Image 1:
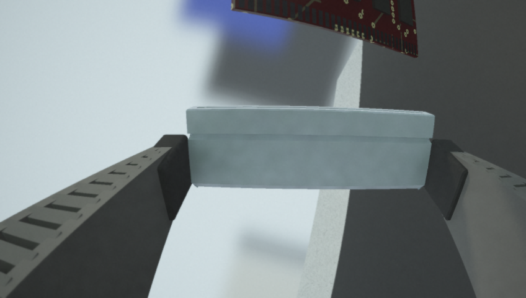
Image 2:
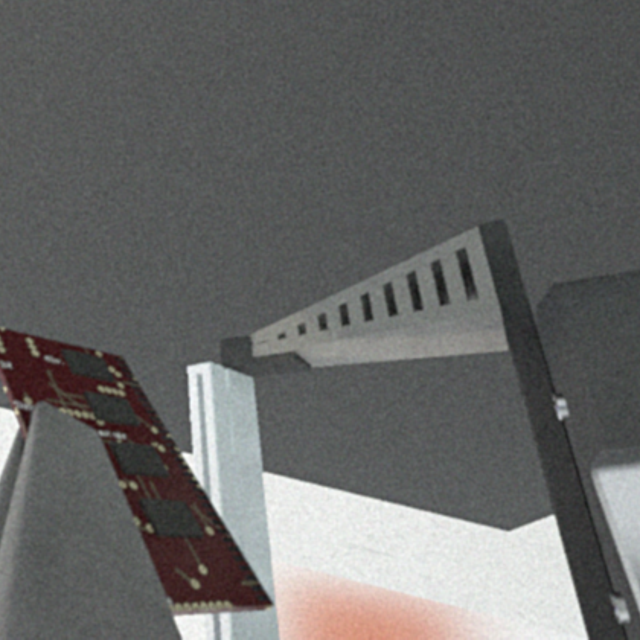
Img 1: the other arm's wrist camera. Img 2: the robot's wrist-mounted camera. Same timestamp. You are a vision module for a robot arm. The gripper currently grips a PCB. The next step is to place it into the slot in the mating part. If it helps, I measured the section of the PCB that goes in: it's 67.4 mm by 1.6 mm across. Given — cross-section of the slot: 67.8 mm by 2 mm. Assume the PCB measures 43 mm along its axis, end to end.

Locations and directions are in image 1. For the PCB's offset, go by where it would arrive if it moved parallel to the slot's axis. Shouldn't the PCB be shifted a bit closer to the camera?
No

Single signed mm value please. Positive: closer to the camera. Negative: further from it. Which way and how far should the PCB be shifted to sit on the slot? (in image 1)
-5

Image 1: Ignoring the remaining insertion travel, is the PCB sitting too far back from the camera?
No.

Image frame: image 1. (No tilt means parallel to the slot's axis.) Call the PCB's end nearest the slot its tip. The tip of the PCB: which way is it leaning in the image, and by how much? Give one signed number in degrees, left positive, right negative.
-2°

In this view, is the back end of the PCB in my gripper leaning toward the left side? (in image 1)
Yes

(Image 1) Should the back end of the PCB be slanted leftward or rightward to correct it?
It should be slanted rightward.

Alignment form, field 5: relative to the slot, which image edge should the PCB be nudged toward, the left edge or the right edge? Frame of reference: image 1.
Left edge

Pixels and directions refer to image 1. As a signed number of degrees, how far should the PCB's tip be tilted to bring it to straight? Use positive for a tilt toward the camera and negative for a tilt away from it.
-8°

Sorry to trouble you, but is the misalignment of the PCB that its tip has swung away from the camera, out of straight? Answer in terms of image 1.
No
